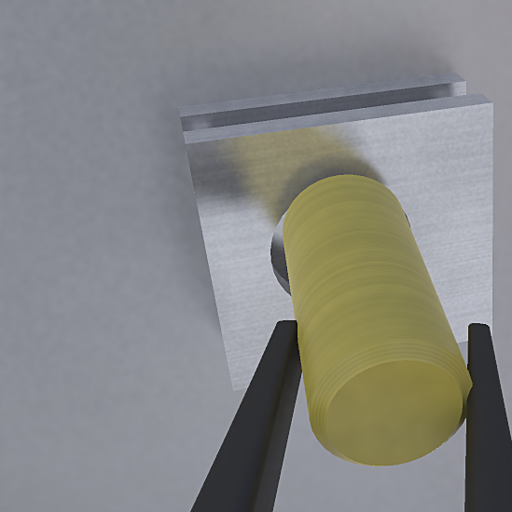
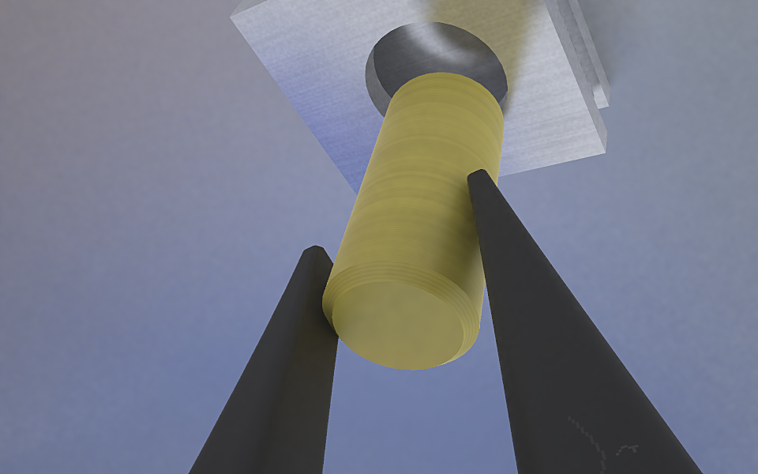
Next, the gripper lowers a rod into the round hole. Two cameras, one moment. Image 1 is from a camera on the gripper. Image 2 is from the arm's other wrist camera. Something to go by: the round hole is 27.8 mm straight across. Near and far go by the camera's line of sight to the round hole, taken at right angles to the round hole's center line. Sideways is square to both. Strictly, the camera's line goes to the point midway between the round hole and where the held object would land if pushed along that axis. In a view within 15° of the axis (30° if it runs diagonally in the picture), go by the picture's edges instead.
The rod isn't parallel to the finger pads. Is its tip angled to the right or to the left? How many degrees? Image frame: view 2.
15° right

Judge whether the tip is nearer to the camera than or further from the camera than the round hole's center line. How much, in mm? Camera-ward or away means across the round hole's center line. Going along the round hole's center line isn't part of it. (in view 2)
4.8 mm further

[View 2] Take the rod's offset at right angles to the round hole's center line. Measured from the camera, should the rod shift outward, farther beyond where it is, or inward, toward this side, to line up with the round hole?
Inward

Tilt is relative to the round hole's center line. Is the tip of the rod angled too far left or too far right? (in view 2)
Too far left

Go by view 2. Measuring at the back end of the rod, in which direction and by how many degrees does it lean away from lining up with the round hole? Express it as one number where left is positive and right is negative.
-2°

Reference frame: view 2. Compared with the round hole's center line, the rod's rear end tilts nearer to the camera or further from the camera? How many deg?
6° nearer

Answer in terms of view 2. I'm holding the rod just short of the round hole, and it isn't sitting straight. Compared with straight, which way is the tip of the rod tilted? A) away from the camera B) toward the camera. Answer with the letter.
A

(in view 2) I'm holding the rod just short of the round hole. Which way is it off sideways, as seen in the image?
Right.
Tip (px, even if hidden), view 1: (343, 225)
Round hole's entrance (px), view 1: (343, 248)
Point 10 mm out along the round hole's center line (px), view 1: (355, 272)
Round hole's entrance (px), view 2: (434, 86)
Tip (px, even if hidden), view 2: (445, 119)
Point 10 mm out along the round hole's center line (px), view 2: (423, 118)
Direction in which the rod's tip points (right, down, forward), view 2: [0.20, -0.67, 0.72]
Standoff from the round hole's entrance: 2.5 mm
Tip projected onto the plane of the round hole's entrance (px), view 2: (448, 111)
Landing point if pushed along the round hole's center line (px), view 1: (340, 219)

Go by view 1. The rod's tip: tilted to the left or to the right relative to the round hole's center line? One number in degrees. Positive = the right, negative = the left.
6

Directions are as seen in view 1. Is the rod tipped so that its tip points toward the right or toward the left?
Its tip points toward the right.
